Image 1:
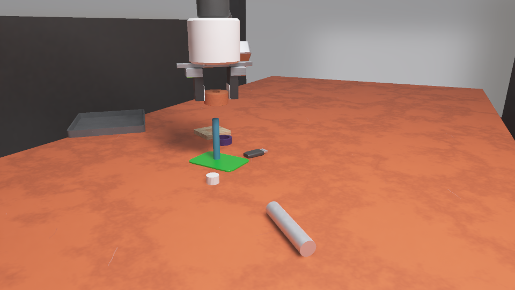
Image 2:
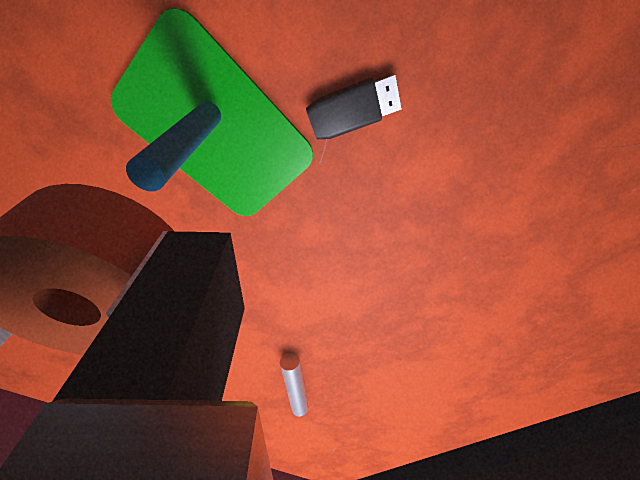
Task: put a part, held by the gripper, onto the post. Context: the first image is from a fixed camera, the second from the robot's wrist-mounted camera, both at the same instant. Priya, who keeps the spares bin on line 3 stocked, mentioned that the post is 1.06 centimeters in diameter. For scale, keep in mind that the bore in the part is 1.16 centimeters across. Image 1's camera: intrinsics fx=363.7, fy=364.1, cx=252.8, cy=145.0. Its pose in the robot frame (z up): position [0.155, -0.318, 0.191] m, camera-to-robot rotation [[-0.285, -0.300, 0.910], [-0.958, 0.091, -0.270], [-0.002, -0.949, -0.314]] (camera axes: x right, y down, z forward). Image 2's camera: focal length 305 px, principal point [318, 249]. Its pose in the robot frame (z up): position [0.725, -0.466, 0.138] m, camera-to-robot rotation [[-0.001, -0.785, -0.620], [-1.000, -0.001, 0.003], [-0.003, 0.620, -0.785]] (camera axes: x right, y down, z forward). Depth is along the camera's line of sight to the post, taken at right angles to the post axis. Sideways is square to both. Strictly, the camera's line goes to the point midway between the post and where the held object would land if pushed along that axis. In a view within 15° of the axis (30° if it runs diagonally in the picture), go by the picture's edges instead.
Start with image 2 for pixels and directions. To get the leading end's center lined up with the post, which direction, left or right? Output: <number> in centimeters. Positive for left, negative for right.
0.62

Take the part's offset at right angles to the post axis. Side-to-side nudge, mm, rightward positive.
-6.2 mm

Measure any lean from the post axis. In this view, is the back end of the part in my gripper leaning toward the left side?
No

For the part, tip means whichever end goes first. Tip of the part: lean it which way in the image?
Right

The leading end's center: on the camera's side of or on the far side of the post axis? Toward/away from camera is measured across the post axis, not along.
far side

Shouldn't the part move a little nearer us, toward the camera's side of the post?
Yes
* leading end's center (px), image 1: [216, 103]
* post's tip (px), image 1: [215, 118]
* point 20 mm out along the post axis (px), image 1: [214, 105]
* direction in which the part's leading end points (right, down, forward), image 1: [-0.03, 0.93, 0.35]
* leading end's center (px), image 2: [110, 251]
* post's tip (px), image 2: [145, 174]
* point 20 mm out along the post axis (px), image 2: [107, 211]
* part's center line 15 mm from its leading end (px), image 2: [73, 301]
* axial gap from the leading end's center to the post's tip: 2.56 cm
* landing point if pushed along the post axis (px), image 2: [155, 198]
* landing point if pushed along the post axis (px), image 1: [216, 119]
